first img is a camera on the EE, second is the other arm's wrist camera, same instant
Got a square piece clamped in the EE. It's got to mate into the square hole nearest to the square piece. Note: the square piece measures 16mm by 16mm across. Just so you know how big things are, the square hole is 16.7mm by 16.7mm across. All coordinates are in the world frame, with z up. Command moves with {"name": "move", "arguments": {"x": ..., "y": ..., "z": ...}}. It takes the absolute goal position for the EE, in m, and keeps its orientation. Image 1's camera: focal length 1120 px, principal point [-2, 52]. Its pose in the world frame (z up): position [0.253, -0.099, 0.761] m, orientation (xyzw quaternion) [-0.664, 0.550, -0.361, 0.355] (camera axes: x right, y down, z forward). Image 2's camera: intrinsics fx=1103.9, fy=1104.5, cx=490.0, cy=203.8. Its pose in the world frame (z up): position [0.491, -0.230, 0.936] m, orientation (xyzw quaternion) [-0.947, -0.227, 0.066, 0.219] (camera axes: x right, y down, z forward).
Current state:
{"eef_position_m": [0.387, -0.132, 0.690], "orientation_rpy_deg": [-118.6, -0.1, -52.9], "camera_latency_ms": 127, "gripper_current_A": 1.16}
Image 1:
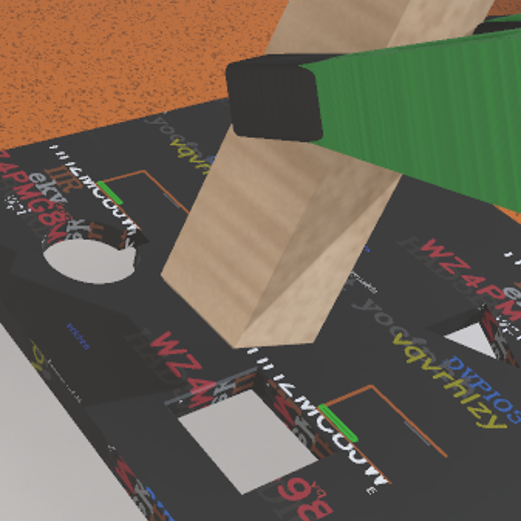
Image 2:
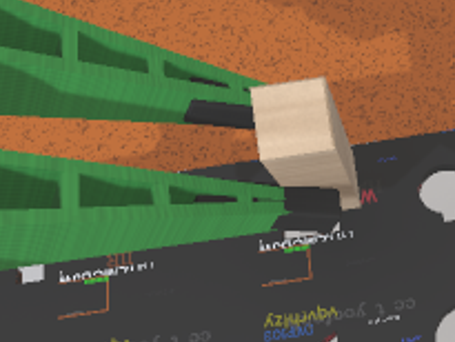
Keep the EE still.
{"name": "move", "arguments": {"x": 0.387, "y": -0.132, "z": 0.690}}

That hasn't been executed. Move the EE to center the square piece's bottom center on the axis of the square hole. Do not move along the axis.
{"name": "move", "arguments": {"x": 0.380, "y": -0.137, "z": 0.690}}
